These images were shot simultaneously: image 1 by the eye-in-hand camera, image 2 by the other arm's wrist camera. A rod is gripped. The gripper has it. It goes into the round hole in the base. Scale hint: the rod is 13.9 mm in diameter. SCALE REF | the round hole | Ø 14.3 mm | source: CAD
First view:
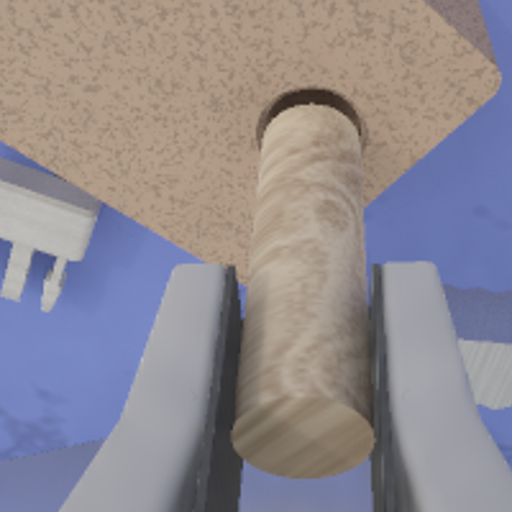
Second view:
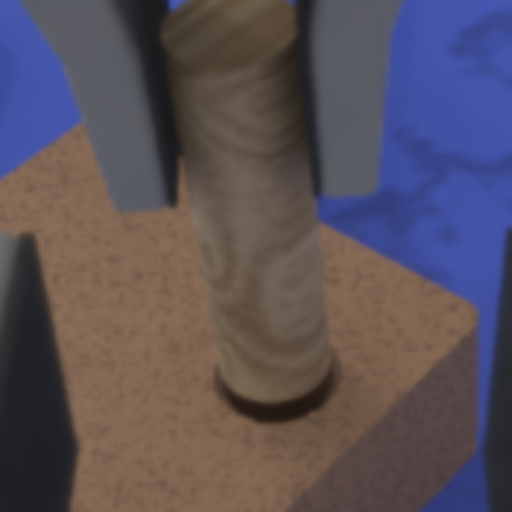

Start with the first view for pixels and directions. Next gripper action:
It's lined up and straight, so push it straight in.
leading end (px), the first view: (311, 147)
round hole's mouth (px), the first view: (312, 136)
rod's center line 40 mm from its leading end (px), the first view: (304, 363)
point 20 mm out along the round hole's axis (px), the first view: (309, 225)
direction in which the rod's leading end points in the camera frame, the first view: [0.03, -0.71, 0.70]
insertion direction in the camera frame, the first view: [0.03, -0.71, 0.70]
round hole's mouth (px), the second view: (277, 373)
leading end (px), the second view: (274, 359)
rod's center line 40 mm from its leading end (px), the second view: (240, 103)
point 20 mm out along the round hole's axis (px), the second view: (262, 259)
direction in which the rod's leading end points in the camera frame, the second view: [0.10, 0.69, 0.72]
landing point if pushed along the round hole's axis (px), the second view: (276, 373)
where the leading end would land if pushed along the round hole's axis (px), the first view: (311, 136)
